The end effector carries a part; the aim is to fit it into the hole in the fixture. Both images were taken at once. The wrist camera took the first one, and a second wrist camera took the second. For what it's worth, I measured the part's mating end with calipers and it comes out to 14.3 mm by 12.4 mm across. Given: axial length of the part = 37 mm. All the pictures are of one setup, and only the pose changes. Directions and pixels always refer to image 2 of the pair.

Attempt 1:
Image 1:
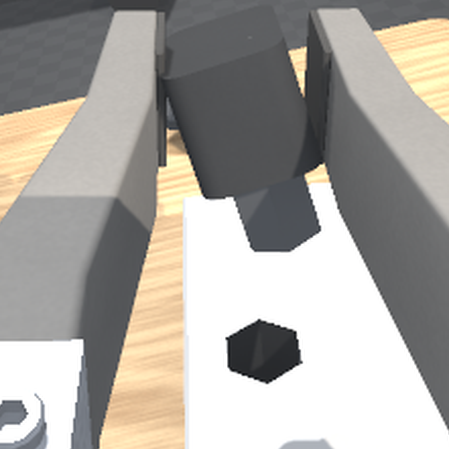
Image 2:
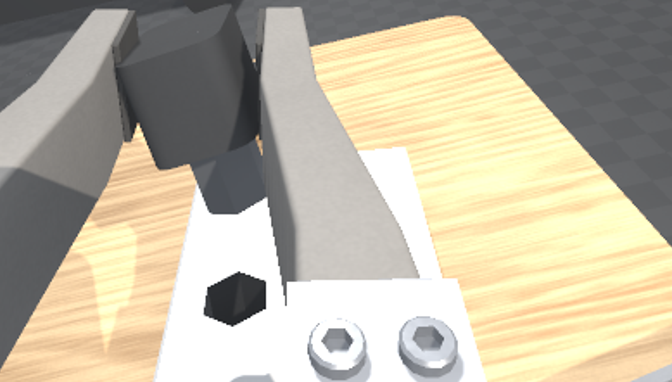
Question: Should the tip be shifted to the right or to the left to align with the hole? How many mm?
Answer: Left, 5 mm
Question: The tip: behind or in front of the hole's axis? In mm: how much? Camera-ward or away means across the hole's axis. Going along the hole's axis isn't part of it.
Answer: In front, 5 mm
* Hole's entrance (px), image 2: [235, 297]
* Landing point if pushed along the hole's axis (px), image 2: [259, 309]

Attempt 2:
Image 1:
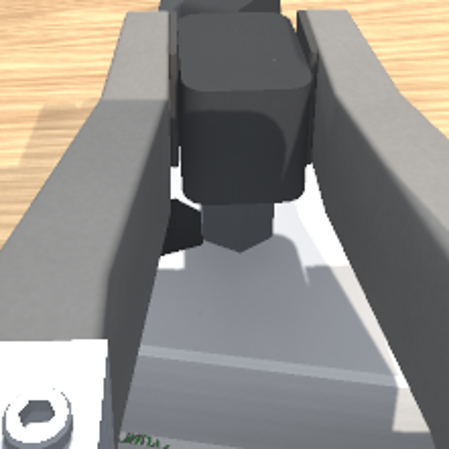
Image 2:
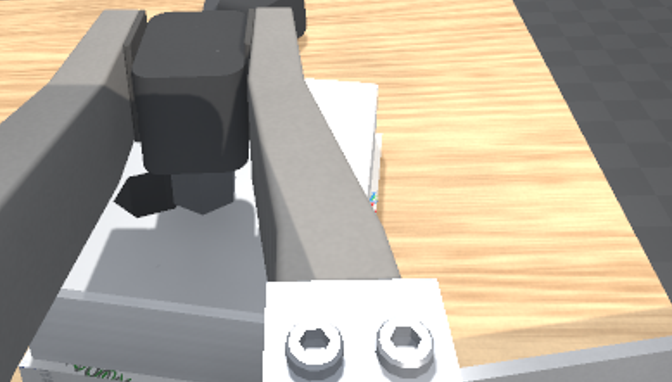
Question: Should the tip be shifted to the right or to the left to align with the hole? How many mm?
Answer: Left, 11 mm
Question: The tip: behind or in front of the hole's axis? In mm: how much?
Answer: In front, 5 mm
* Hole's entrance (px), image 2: [151, 192]
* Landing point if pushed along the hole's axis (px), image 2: [206, 200]

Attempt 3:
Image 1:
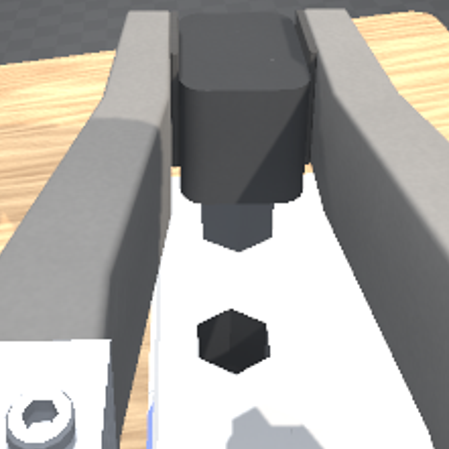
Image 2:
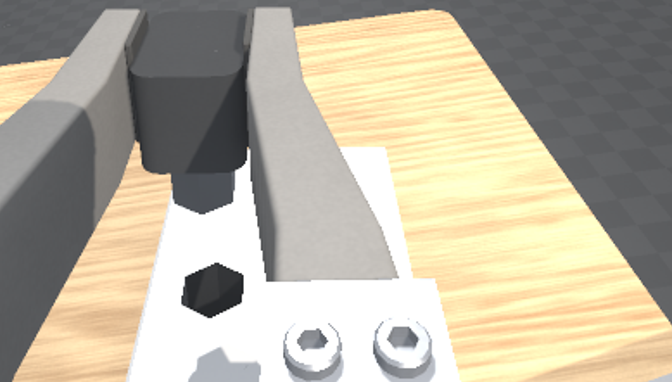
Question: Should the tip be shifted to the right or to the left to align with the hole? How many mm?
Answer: 0 mm
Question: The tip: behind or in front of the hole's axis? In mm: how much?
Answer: 0 mm
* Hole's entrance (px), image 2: [213, 289]
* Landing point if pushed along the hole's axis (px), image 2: [213, 289]

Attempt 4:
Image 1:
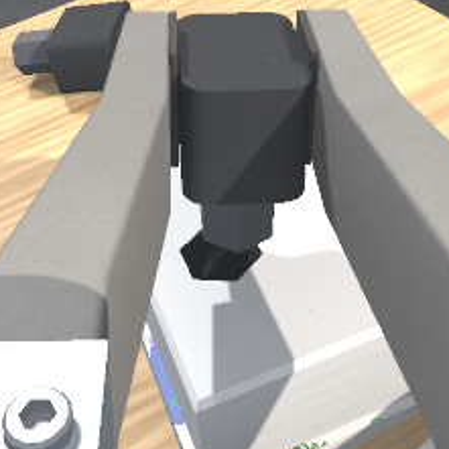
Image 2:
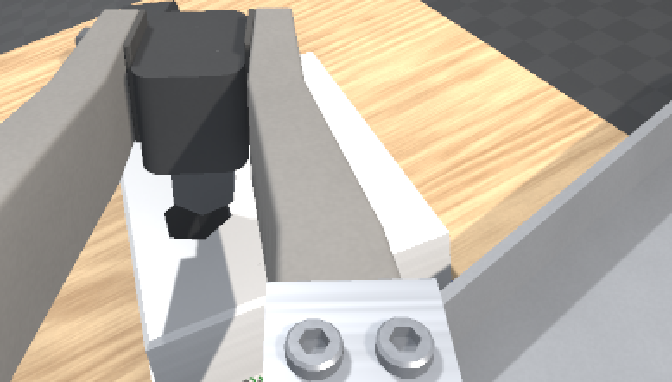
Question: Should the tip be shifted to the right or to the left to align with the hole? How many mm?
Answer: Left, 3 mm
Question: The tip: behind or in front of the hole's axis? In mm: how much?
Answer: In front, 3 mm
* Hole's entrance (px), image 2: [197, 214]
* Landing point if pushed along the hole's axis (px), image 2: [212, 219]

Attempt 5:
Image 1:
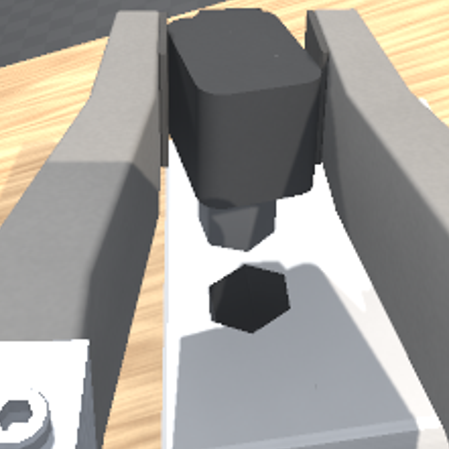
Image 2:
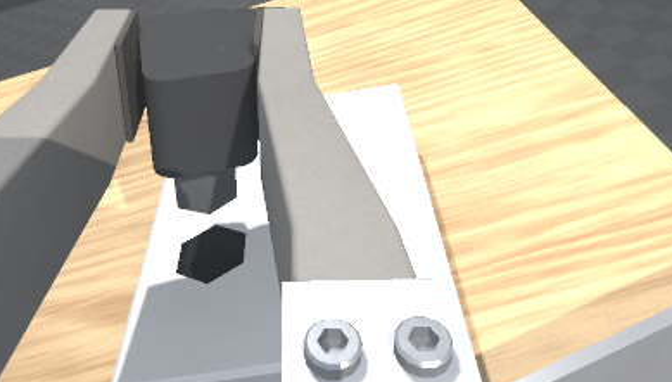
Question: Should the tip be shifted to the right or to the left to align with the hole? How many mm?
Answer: Left, 2 mm
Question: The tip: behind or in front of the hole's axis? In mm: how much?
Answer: Behind, 8 mm
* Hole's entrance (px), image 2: [211, 252]
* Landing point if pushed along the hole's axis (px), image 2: [215, 223]
